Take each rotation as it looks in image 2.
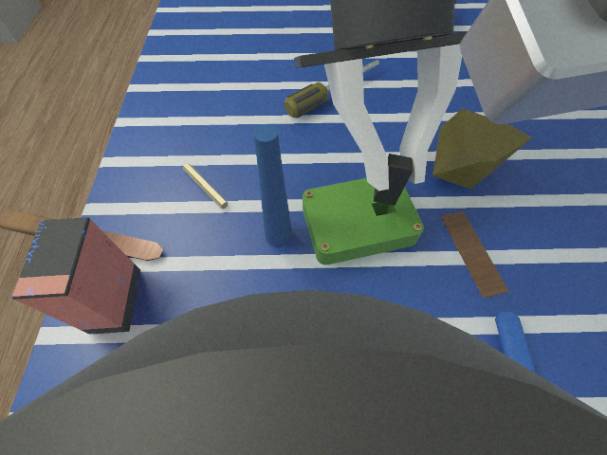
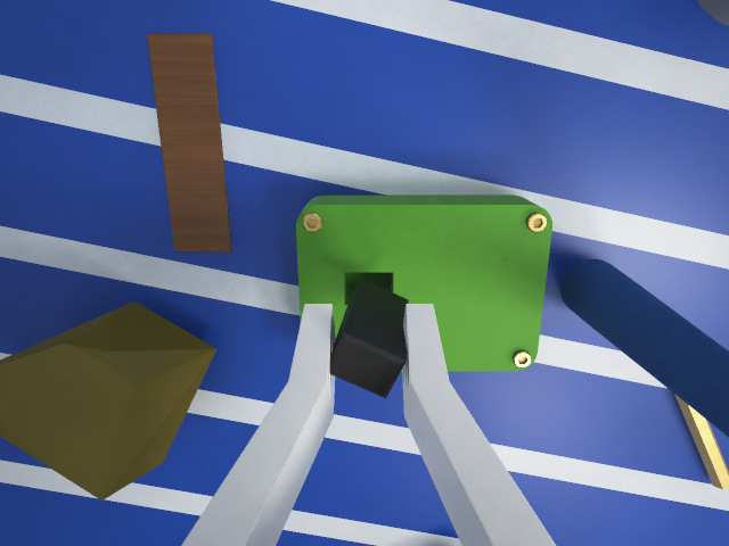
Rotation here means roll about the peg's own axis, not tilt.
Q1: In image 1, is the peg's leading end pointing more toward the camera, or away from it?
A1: Away
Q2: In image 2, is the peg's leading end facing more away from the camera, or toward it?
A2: Away
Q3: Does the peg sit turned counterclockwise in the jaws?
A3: No
